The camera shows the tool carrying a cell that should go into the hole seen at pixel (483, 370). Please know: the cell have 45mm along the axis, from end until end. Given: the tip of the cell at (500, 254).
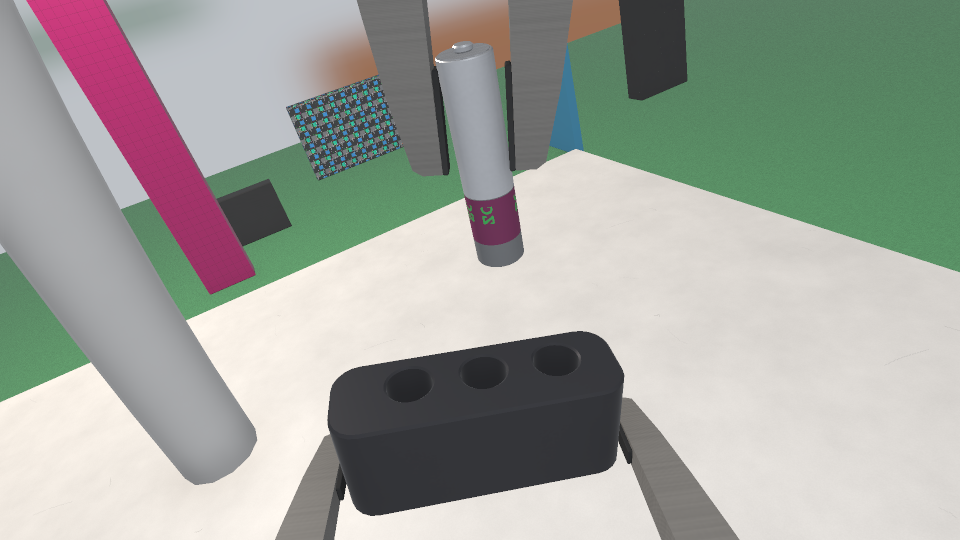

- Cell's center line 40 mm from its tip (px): (467, 74)
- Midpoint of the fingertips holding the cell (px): (479, 169)
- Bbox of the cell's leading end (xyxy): [478, 241, 523, 267]
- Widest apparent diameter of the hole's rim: 46 px
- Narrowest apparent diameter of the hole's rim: 32 px
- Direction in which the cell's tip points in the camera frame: [0.17, 0.80, 0.57]

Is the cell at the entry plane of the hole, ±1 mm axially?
No
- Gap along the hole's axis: 29.8 mm
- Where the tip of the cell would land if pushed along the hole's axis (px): (507, 355)

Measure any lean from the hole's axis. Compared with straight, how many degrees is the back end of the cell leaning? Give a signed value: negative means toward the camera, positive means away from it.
-3°

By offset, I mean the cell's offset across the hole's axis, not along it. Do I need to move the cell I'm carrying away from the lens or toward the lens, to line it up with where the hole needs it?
I need to move it toward the lens.

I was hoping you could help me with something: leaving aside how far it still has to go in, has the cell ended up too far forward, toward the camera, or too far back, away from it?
back
